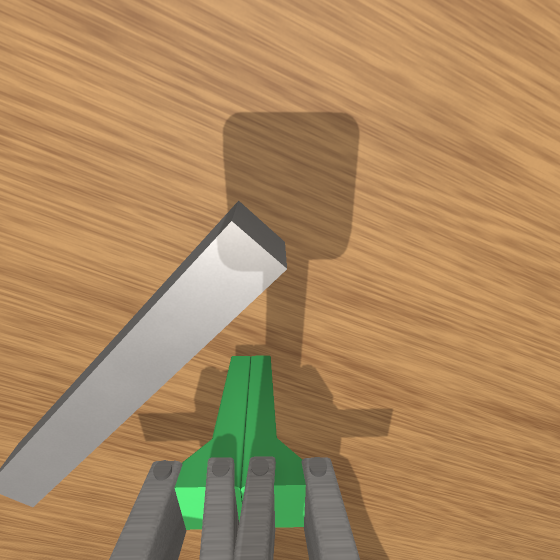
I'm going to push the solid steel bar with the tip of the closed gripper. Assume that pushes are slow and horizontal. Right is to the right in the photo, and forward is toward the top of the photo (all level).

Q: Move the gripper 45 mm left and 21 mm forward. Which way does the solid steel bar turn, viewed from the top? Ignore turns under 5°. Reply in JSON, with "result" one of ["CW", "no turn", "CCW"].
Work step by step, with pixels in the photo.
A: The push goes from [252, 376] to [125, 334].
In the photo, it goes mostly left.
The center of mass is at [120, 377].
The push's line passes above the center of mass.
Pushing left, above the center of mass, turns it counterclockwise.
Answer: {"result": "CCW"}
